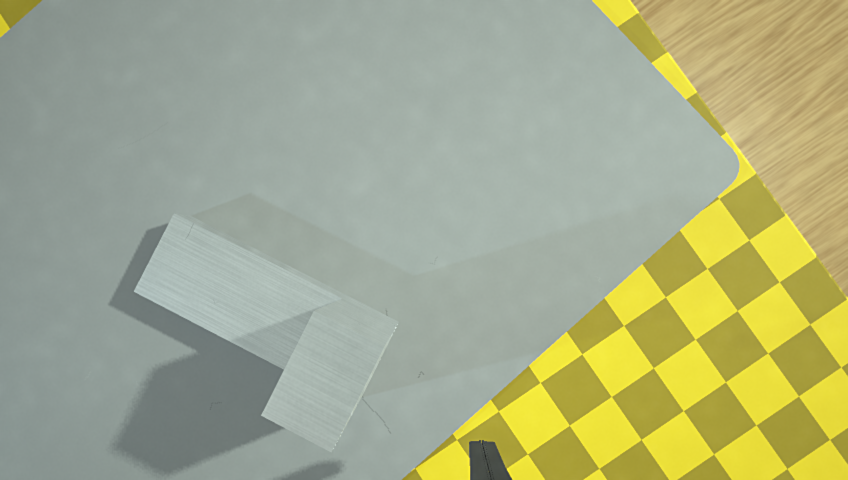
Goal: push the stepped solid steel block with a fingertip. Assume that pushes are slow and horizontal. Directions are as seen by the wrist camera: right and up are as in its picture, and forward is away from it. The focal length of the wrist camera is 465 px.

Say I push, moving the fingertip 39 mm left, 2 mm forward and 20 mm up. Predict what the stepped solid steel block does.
It slides along with almost no turn.

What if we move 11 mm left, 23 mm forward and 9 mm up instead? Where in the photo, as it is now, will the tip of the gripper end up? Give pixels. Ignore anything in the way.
[442, 391]

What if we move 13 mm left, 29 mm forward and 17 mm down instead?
[435, 459]
